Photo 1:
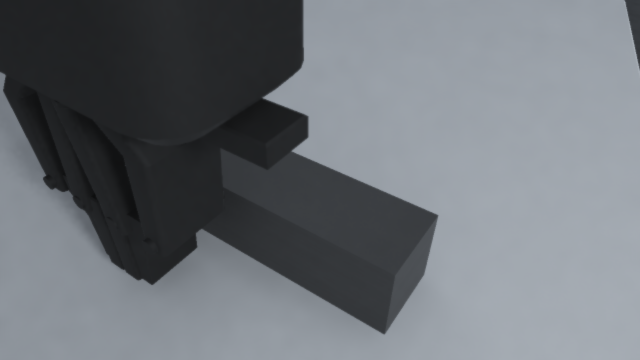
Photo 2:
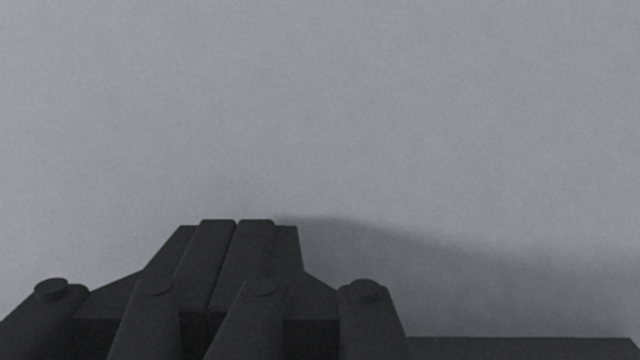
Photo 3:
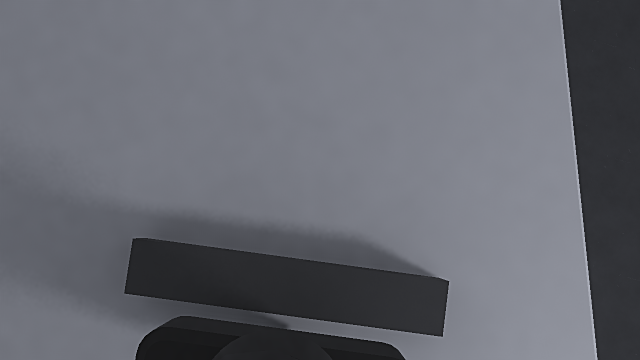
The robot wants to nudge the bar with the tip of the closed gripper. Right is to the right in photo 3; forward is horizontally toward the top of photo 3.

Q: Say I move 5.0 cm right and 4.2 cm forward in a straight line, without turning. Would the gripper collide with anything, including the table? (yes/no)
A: yes
